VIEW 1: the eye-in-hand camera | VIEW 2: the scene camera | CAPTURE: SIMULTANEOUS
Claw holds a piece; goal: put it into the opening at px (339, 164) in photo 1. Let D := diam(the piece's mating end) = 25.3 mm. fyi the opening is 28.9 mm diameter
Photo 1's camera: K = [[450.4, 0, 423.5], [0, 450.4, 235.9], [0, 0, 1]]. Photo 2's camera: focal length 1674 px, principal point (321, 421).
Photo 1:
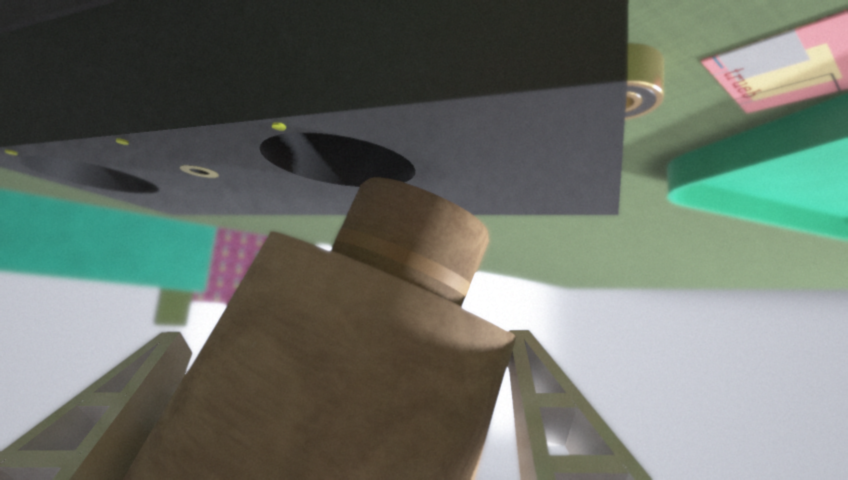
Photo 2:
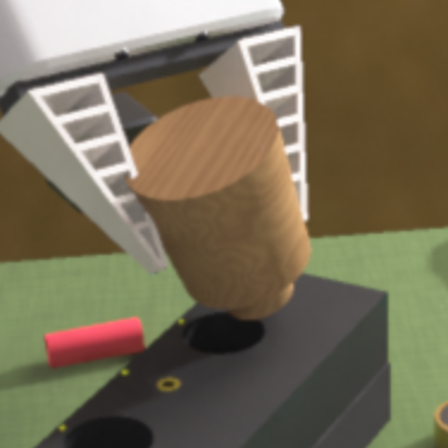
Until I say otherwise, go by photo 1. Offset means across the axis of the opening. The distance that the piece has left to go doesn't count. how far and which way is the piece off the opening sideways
16.9 mm right
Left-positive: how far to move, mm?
16.9 mm
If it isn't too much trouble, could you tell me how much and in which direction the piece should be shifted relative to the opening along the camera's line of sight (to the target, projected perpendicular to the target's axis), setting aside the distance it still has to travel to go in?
3.0 mm away from the camera
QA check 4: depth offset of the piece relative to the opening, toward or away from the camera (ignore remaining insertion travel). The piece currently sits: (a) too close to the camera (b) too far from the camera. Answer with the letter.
a
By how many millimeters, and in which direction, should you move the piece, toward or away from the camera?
3.0 mm away from the camera
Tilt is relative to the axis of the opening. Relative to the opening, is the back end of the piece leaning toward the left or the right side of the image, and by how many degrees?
Toward the left side, 17 degrees
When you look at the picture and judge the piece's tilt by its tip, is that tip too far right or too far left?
The tip is too far right.
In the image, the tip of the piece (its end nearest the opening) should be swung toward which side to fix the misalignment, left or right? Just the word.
left
